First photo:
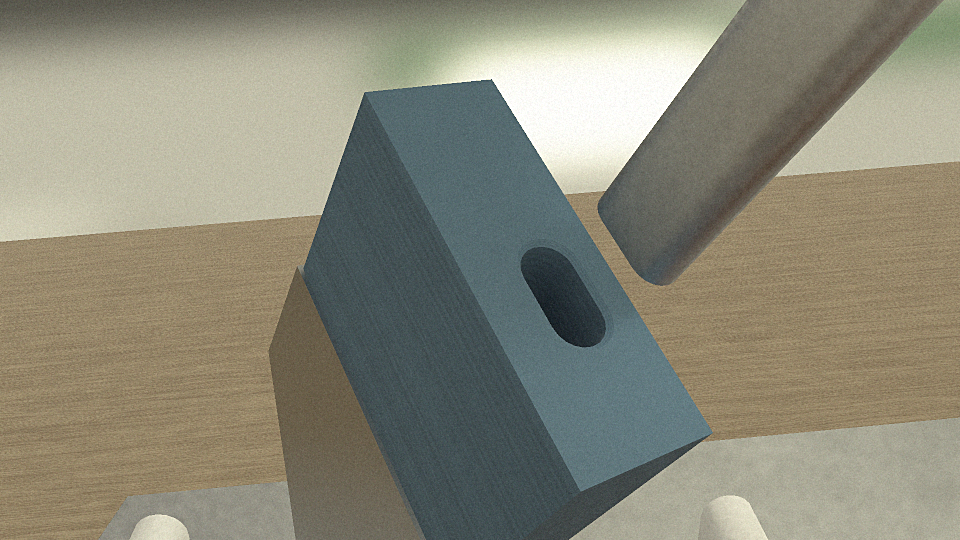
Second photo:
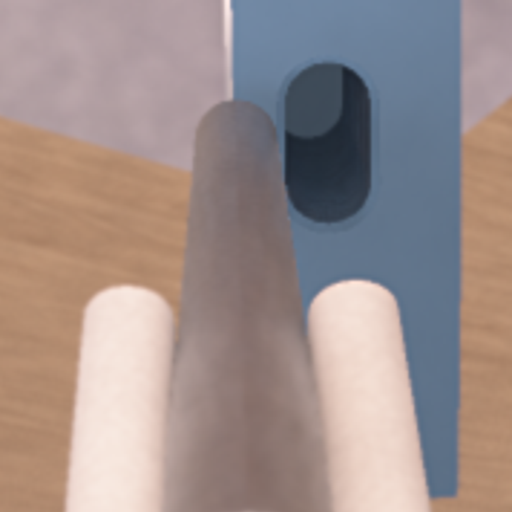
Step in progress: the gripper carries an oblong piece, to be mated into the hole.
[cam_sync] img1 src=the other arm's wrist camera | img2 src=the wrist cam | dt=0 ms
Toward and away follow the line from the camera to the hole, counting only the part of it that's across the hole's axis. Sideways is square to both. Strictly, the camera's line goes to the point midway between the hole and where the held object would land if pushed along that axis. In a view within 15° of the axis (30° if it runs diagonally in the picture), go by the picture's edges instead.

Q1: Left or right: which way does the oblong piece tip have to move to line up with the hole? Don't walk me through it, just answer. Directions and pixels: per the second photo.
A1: Right
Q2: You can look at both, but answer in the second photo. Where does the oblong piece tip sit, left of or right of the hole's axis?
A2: Left
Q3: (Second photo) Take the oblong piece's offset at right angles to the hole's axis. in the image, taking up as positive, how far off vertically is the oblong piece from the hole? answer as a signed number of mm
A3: -1.8 mm
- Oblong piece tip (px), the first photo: [637, 238]
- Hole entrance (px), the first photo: [565, 292]
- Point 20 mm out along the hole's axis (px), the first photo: [623, 219]
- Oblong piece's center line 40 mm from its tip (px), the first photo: [789, 56]
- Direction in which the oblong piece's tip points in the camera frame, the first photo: [-0.35, 0.55, 0.76]
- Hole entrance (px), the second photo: [328, 145]
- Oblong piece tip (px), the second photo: [237, 180]
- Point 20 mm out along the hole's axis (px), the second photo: [340, 187]
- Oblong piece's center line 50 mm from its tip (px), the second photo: [241, 331]
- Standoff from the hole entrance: 9.7 mm
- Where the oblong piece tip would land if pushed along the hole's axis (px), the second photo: [236, 161]
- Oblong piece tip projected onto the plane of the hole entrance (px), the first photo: [610, 270]
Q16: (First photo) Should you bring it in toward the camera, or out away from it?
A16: In toward the camera
